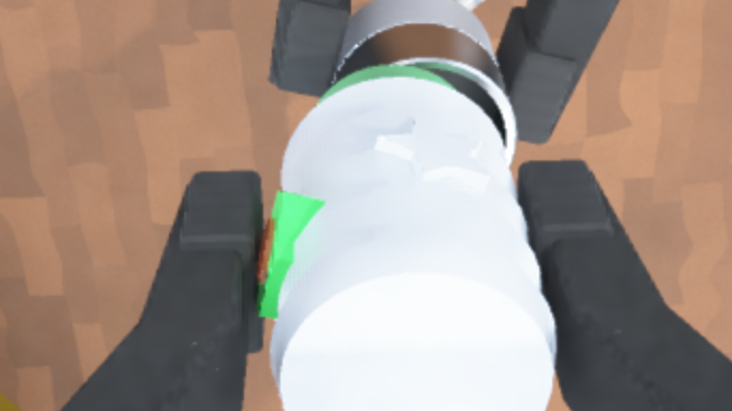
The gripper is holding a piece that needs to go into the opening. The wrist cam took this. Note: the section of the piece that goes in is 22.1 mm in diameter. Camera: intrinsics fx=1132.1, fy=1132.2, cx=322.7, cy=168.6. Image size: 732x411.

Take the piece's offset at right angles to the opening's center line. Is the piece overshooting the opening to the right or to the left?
left

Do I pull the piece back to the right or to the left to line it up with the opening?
right

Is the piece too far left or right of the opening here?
left

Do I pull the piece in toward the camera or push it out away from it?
Push it out away from the camera, 2 mm.

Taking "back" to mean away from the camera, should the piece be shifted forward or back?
back

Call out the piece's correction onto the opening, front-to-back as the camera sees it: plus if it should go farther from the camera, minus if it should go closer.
+2 mm
